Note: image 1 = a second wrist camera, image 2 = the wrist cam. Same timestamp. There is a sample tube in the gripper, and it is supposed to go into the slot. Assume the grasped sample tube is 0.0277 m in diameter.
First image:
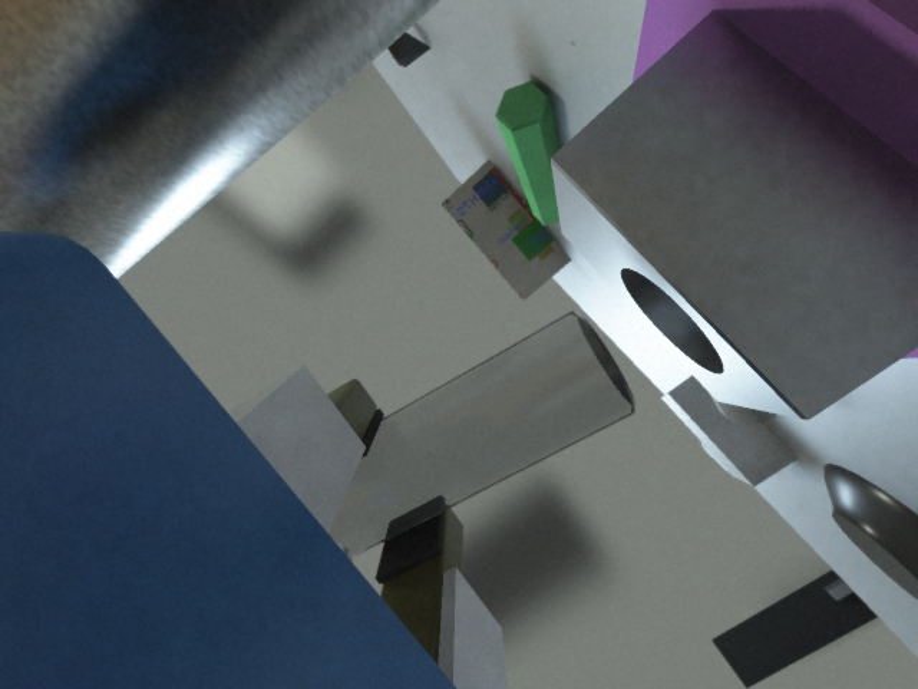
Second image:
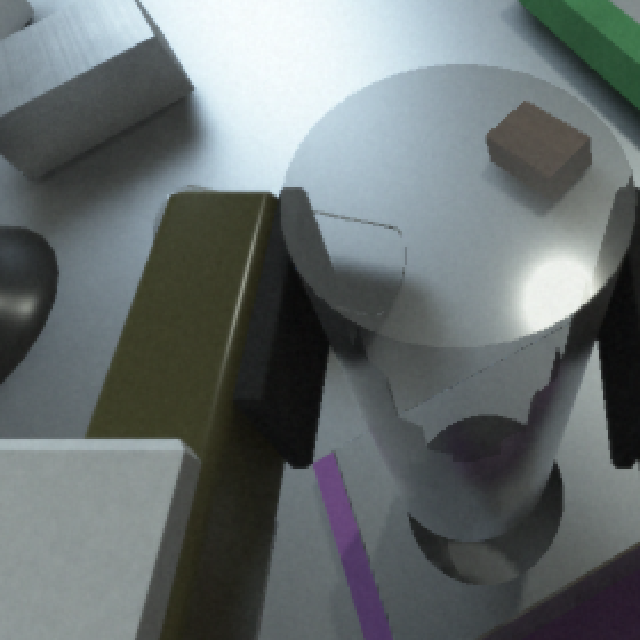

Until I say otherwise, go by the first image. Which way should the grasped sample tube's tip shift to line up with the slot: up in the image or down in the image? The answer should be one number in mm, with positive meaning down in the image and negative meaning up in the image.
1.7

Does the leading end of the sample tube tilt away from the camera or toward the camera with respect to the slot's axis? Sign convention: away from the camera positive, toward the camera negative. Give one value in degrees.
4

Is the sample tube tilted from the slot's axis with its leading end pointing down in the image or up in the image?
down

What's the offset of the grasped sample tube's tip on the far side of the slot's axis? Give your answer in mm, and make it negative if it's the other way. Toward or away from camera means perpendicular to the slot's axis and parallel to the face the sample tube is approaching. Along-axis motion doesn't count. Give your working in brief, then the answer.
The first image: leading end at (604, 359), slot at (668, 320)
The second image: leading end at (470, 454), slot at (484, 494)
Let g be the gap along the axis, d the offset away from the first image's camera, and s the offset downward in the first image
s ≈ -1.7 mm
In the first image it looks 15.8 mm out along the axis: 0.98 g + 0.21 d = 15.8
In the second image it looks 6.3 mm out along the axis: 0.26 g + 0.94 d + 0.22 s = 6.3
Solving: g = 15.5 mm, d = 2.8 mm
Answer: 2.8
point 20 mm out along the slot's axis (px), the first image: (594, 376)
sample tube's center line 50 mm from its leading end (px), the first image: (425, 456)
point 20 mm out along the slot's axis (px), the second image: (463, 468)
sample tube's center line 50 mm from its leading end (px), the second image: (465, 329)
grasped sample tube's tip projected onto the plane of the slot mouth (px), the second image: (485, 475)
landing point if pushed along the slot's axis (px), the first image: (660, 316)

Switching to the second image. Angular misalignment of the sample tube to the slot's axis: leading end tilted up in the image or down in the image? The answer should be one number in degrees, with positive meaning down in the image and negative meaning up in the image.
1

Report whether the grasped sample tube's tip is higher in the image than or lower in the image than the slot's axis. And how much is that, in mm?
higher, 3.3 mm
